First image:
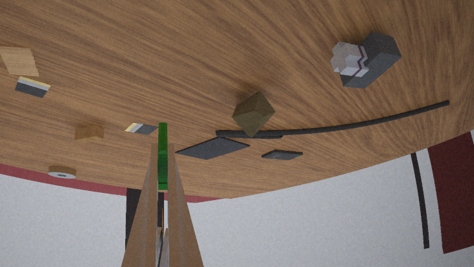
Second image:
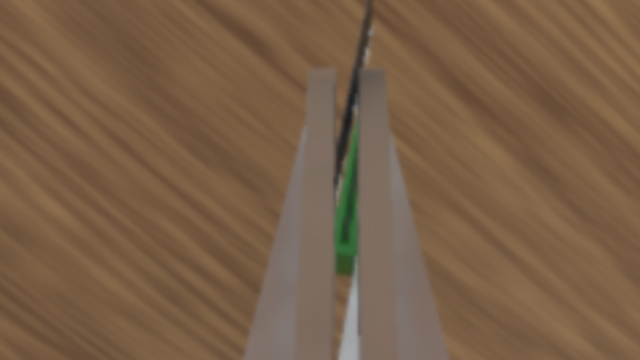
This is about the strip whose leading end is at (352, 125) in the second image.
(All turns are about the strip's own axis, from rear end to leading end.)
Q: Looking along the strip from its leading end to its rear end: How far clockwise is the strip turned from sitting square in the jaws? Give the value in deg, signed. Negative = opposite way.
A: -11

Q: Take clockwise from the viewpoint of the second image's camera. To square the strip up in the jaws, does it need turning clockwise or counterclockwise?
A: Counterclockwise

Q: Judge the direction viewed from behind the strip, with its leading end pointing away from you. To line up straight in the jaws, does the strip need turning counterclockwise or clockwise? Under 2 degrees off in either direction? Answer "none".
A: Counterclockwise
